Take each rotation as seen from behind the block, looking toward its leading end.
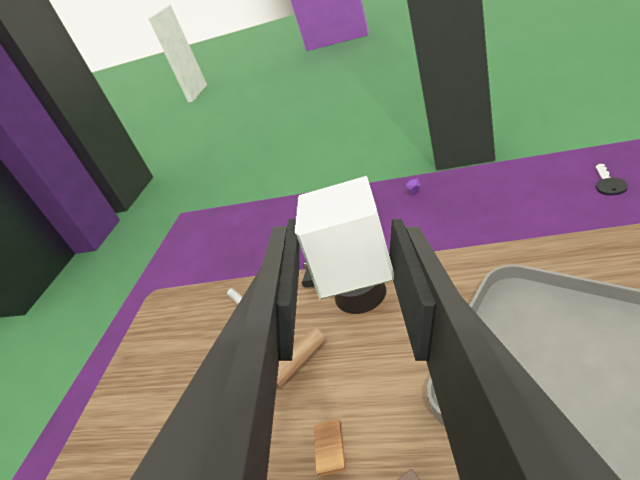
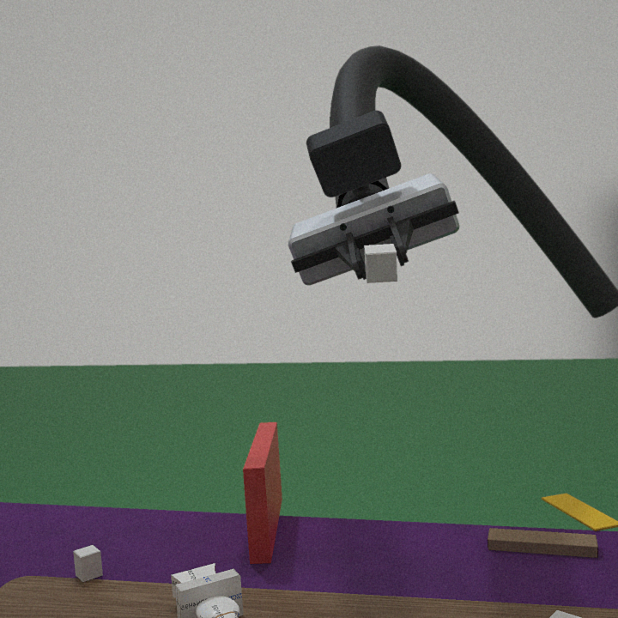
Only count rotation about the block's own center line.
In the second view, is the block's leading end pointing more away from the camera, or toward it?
toward

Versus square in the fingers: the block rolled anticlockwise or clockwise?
anticlockwise
